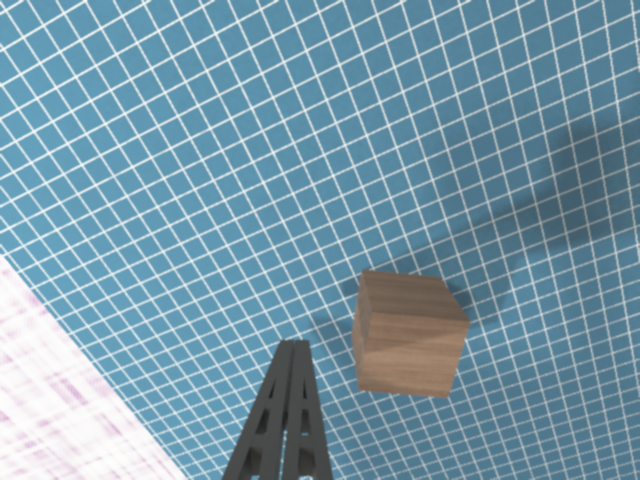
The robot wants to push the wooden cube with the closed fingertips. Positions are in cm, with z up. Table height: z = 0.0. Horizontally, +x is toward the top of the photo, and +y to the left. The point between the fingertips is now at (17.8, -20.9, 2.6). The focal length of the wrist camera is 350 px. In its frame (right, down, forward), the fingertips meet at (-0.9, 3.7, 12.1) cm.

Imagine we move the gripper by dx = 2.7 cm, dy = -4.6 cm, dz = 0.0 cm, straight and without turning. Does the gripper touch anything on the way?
Yes.

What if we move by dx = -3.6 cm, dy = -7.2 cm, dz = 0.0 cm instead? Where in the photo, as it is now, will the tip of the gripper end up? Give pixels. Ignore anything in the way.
(486, 426)

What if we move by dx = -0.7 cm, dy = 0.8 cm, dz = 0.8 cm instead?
(270, 378)

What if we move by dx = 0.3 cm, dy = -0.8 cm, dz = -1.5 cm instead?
(318, 314)

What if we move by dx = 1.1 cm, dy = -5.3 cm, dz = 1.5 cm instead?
(471, 350)

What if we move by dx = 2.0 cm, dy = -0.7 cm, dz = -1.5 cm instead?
(316, 275)
